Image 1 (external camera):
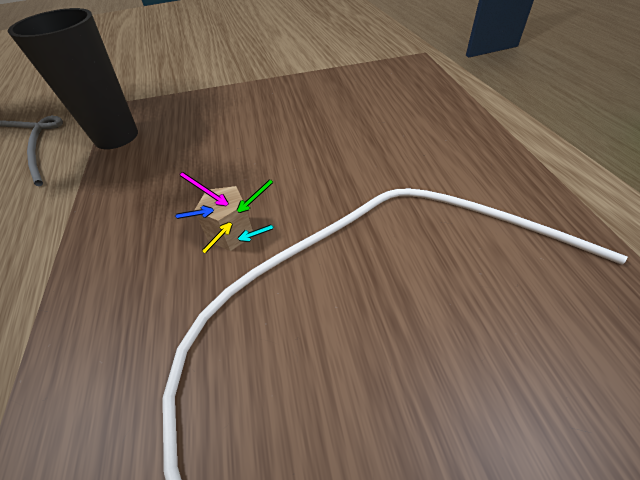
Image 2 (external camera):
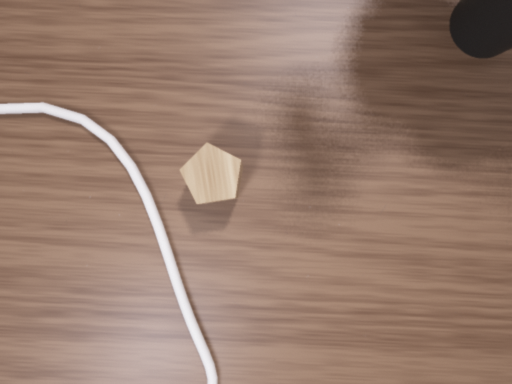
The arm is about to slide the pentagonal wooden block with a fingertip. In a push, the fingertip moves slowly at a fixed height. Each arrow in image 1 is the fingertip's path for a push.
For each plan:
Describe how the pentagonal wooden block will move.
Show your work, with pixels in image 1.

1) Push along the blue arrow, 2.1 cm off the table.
Center of mass: (226, 218)
Path: (177, 216) to (211, 210)
Looking along the push, its line passes 0.8 cm left of the center of mass.
Pushing on the left turns it clockwise.
Answer: It slides, and turns clockwise by about 15° (seen from above).
